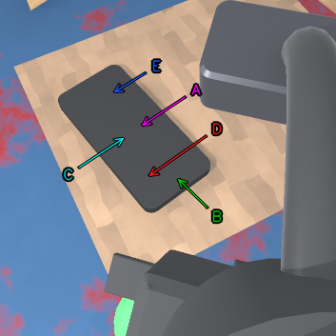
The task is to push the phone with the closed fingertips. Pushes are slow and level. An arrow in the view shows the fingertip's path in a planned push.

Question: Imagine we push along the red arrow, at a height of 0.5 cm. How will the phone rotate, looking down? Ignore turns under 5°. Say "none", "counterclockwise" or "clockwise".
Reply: clockwise
